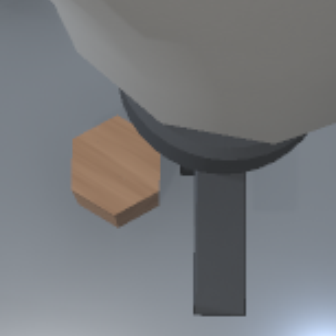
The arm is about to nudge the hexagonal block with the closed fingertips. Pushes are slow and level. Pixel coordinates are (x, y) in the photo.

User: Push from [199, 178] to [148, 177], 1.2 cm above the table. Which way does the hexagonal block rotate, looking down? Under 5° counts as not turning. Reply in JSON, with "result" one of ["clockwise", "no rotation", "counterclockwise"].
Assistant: {"result": "no rotation"}
